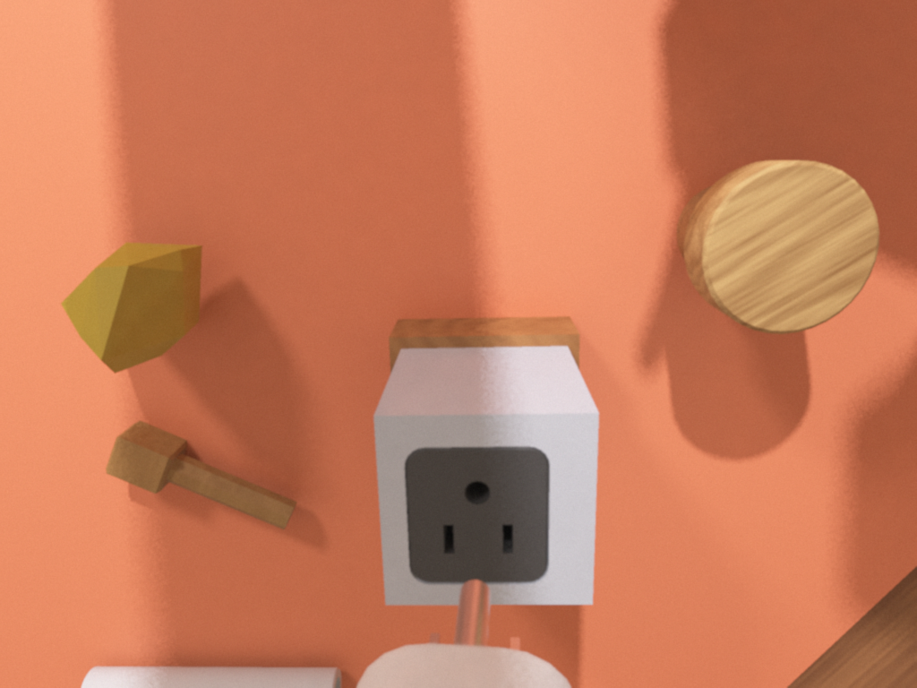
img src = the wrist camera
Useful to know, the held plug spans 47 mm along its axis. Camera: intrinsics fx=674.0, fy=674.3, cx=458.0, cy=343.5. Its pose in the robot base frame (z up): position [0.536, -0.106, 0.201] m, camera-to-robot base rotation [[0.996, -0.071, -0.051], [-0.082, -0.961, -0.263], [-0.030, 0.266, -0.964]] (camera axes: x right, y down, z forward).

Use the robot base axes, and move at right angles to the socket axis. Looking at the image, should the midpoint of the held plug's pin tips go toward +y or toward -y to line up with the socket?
-y
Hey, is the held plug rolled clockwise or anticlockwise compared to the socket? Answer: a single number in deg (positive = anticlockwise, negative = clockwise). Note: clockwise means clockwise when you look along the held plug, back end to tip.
-1.4
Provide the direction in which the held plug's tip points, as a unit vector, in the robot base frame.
[0.05, 0.00, -1.00]
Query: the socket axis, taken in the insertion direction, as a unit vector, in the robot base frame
[0.00, 0.00, -1.00]
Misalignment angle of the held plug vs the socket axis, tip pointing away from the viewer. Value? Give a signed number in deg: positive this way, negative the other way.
-0.4
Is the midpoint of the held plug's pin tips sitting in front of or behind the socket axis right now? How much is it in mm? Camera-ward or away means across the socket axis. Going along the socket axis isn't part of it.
in front, 3 mm
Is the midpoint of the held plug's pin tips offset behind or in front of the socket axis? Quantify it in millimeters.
in front, 3 mm
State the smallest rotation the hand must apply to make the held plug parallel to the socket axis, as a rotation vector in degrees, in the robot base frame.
[0, 3, 0]
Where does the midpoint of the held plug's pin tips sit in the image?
[475, 623]
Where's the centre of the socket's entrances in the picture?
[477, 517]
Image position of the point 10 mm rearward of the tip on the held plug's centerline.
[471, 669]
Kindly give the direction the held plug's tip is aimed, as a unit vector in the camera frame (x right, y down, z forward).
[0.08, -0.27, 0.96]
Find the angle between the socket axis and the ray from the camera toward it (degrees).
29.9°
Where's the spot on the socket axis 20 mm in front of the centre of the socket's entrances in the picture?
[477, 573]
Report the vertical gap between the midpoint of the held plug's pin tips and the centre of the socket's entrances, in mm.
37 mm
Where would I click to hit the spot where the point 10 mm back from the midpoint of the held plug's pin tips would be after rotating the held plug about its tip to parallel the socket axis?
[474, 669]
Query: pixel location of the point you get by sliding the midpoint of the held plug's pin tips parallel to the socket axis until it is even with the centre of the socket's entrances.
[476, 505]
